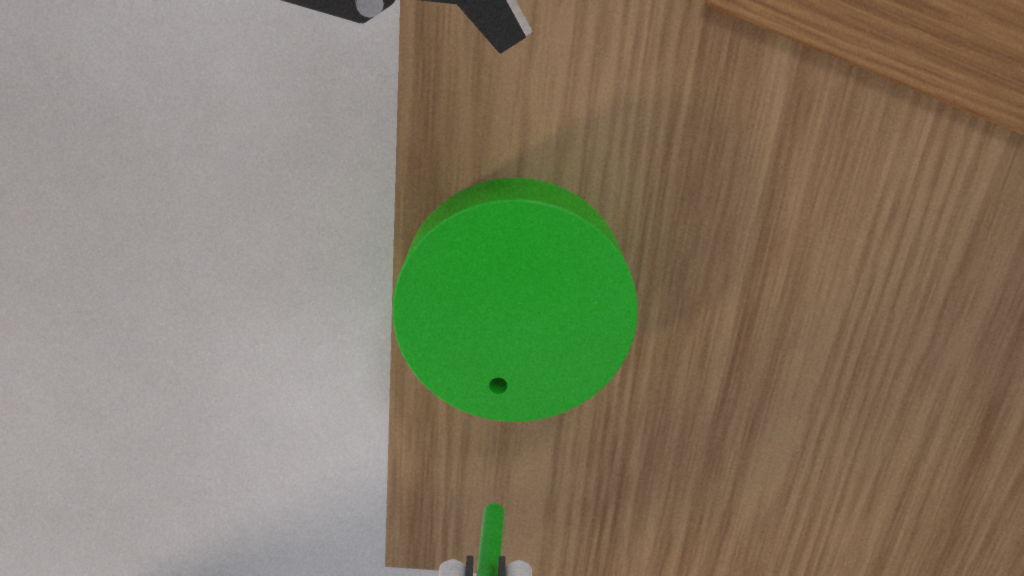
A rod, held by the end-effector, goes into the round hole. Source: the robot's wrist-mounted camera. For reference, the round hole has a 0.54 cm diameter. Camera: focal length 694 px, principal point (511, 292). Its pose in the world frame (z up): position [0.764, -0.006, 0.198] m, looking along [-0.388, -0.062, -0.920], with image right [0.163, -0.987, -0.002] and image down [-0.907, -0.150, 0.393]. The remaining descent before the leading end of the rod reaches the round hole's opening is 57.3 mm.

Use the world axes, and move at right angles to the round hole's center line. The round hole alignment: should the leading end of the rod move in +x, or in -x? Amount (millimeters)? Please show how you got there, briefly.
Move right ≈ -0.1 mm, along [0.12, -0.99, 0.00]
Move away from the camera ≈ 3.5 mm, along [-0.99, -0.12, 0.00]
x: -0.1 × 0.12 + 3.5 × -0.99 = -3.5 mm
Final answer: 3.5 mm -x

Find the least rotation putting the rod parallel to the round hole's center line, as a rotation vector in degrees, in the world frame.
[2, 2, 0]

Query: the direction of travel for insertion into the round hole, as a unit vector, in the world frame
[0.00, 0.00, -1.00]

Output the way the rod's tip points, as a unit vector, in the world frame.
[0.04, -0.04, -1.00]

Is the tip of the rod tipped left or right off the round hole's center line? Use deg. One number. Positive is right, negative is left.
3

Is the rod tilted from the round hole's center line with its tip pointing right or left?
Right

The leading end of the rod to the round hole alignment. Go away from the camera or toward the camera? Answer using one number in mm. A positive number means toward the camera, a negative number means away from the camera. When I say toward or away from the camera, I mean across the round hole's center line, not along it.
-3.5

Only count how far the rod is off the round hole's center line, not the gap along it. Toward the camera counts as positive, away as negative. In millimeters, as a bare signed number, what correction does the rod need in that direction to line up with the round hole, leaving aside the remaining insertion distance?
-3.5

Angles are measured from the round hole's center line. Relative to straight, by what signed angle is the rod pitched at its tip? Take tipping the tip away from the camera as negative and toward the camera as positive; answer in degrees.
+2°

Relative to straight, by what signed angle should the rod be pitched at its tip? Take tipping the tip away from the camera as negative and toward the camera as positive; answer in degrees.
-2°

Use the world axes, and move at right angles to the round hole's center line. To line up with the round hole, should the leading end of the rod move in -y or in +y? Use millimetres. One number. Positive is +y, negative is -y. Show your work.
Move right ≈ -0.1 mm, along [0.12, -0.99, 0.00]
Move away from the camera ≈ 3.5 mm, along [-0.99, -0.12, 0.00]
y: -0.1 × -0.99 + 3.5 × -0.12 = -0.3 mm
Final answer: -0.3
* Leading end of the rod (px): (494, 511)
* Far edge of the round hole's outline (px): (497, 393)
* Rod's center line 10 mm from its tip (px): (490, 547)
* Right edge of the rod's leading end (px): (504, 512)
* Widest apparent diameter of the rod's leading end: 21 px
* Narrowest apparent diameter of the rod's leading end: 16 px
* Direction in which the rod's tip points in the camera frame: [0.05, -0.42, 0.91]
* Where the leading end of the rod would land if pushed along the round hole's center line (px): (499, 375)
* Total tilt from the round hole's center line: 3 deg
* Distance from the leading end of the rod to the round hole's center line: 3.5 mm
